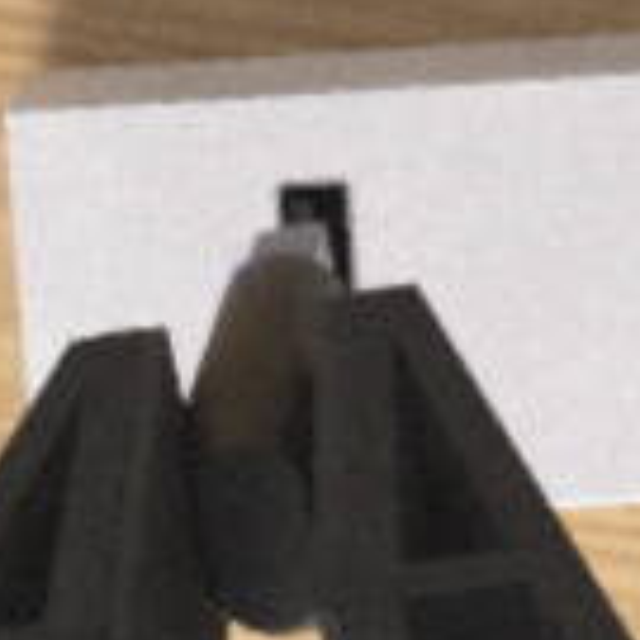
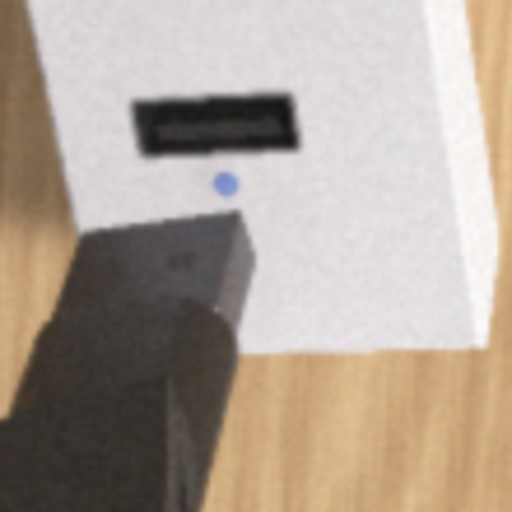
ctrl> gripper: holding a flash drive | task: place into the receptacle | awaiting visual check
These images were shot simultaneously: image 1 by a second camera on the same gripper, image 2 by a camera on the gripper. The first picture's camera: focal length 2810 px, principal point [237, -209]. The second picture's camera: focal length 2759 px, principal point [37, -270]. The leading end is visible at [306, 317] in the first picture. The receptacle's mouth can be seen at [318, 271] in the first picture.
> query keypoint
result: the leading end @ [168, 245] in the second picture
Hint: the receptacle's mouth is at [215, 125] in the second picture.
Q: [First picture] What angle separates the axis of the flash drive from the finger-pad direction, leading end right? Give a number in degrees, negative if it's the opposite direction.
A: 0
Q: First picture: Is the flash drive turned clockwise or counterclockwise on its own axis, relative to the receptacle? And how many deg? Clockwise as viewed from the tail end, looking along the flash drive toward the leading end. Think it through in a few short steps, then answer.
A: Across its leading end, its midline runs from [271, 323] to [340, 311]
Matched to the receptacle, that would run from [271, 319] to [341, 315]
So it's rolled about 6° counterclockwise
So: 6 degrees counterclockwise
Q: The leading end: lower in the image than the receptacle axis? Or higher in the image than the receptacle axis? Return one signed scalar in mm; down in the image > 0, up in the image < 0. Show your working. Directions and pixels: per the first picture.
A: Leading end at [306, 317], receptacle at [318, 271]
Gap along the axis ≈ 15.8 mm
Pushed straight in, it lands at [318, 260]
Its miss has a component of 10.7 px up in the image
Scale that way ≈ 14.21 px/mm
Offset = 10.7 / 14.21 = 0.8 mm
So: -0.8
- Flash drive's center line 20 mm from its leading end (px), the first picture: [287, 405]
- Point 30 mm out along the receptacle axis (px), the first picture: [293, 390]
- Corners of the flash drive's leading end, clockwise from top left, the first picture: [254, 231], [323, 219], [358, 402], [289, 414]
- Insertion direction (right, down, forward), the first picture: [0.08, -0.06, 0.99]
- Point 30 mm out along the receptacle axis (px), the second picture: [142, 367]
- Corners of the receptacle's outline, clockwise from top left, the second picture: [131, 102], [289, 94], [299, 148], [142, 155]
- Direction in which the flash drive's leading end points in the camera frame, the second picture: [0.22, -0.41, 0.89]
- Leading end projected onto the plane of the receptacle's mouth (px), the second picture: [205, 125]
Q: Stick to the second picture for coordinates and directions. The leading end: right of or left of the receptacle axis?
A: Left
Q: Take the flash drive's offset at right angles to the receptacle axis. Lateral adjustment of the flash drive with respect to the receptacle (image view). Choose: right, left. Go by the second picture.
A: Right
